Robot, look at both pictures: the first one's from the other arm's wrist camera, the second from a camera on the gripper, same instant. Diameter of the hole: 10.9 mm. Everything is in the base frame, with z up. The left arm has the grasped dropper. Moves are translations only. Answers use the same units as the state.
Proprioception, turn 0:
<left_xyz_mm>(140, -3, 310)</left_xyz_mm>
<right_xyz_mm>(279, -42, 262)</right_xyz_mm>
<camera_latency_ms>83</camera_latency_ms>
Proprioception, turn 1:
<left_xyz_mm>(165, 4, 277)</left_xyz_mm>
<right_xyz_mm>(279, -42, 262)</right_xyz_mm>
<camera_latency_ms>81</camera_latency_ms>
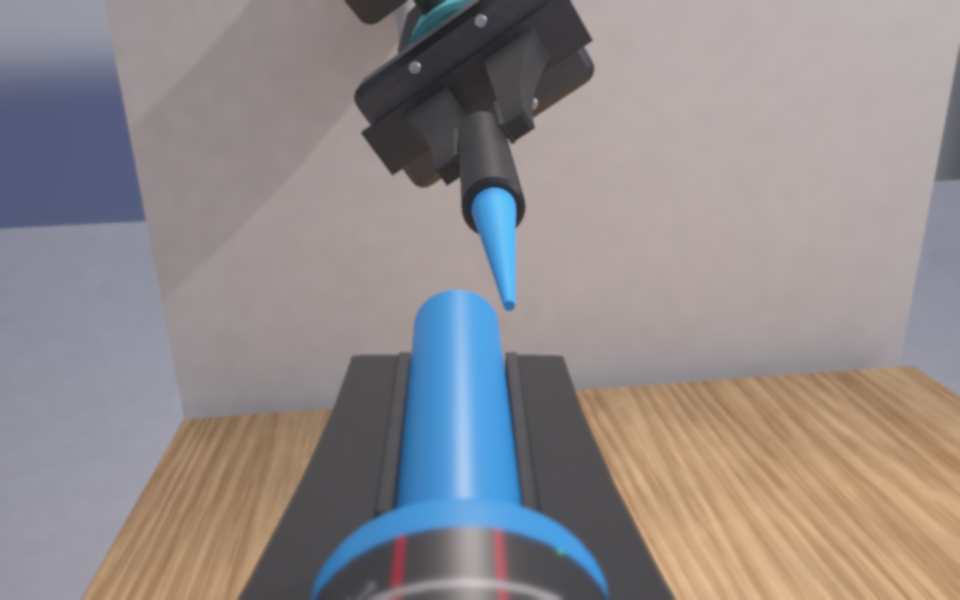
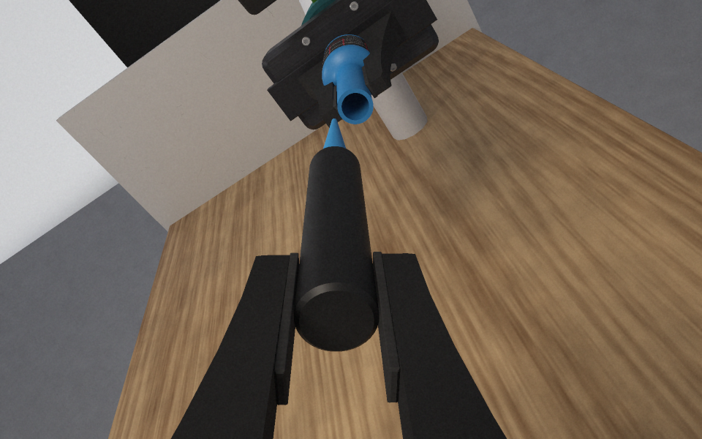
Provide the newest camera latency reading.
81 ms
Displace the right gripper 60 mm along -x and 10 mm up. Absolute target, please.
(219, -42, 272)
